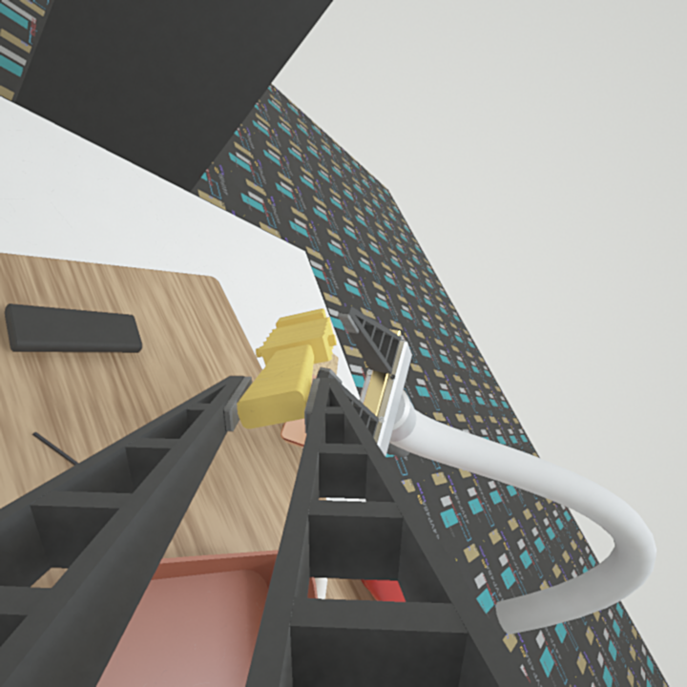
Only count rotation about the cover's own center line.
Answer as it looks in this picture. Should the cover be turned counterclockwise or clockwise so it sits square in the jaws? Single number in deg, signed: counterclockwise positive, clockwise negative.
-14
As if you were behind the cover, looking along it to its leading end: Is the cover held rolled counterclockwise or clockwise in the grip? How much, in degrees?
14° counterclockwise
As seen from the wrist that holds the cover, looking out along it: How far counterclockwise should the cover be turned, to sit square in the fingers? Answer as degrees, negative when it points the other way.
-14
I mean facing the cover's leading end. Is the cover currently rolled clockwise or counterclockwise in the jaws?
Clockwise
